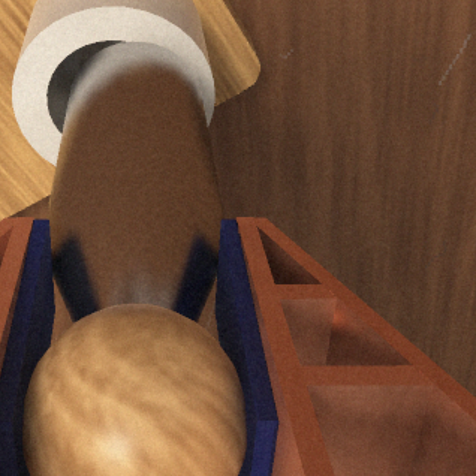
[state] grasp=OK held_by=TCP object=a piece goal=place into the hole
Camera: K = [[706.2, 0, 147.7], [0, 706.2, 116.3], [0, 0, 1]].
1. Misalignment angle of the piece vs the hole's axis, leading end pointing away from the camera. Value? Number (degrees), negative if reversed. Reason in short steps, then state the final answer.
If it were straight, the piece would be seen about 30° from end-on
It's seen about 26° from end-on
Its back end leans 30 - 26 = 4° closer to the camera, so its leading end points farther from the camera
Answer: +4

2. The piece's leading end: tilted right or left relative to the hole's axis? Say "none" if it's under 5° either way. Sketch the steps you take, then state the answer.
Leading end at [135, 102]
50 mm back along its center line: [135, 289]
If it were straight, that would be at [140, 310]
The difference has a component of 5.5 px left
At about 8.35 px/mm, that's 5.5 / 8.35 = 0.7 mm
Its back end leans asin(0.7 / 50) = 1° that way, so its leading end points right
Answer: none
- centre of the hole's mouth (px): [113, 101]
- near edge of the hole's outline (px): [113, 40]
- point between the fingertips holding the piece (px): [135, 265]
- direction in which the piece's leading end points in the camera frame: [-0.01, -0.46, 0.89]
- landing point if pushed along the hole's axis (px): [135, 97]
